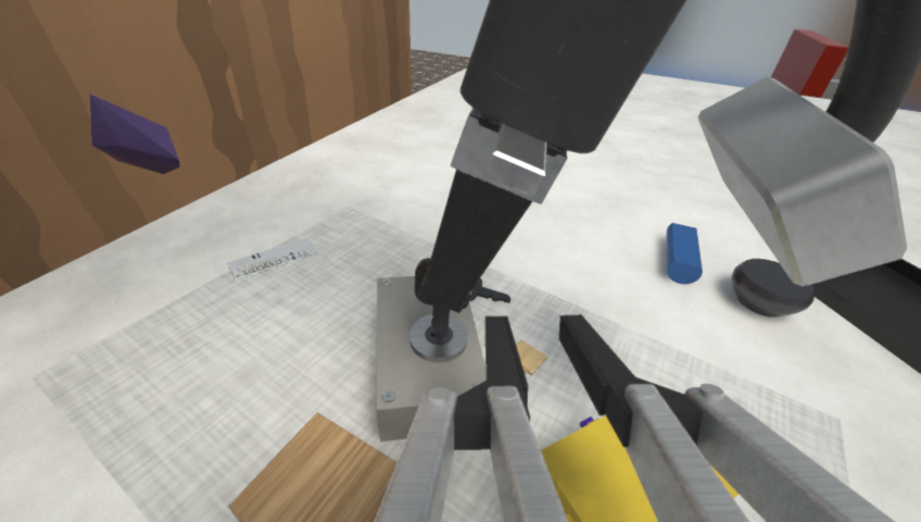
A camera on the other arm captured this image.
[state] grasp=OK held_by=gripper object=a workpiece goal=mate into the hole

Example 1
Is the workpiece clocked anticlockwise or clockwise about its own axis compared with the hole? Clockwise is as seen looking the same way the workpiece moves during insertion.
Clockwise

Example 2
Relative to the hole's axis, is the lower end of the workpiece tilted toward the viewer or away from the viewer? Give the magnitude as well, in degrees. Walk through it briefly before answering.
Lower end at [438, 336]
10 mm back along its center line: [440, 322]
If it were straight, that would be at [439, 322]
The difference has a component of 0.5 px toward the viewer
At about 1.53 px/mm, that's 0.5 / 1.53 = 0.3 mm
Its back end leans asin(0.3 / 10) = 2° that way, so its lower end points away from the viewer
Final answer: 2 degrees away

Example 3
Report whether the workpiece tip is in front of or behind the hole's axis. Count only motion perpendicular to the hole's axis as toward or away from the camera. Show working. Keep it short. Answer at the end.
Lower end at [438, 336], hole at [438, 334]
Gap along the axis ≈ 1.6 mm
Pushed straight in, it lands at [438, 338]
Its miss has a component of 4.3 px toward the viewer
Scale that way ≈ 1.52 px/mm
Offset = 4.3 / 1.52 = 2.8 mm
Final answer: In front

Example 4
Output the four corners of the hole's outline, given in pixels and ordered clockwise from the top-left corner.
[430, 333], [446, 331], [447, 335], [430, 336]

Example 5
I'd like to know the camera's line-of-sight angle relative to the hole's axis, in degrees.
42

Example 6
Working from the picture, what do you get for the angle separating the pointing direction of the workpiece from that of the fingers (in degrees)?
14

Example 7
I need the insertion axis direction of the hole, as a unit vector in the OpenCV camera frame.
[-0.05, 0.79, 0.61]

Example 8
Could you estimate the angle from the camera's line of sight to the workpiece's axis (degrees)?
40

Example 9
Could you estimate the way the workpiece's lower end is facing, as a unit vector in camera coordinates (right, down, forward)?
[-0.09, 0.77, 0.64]
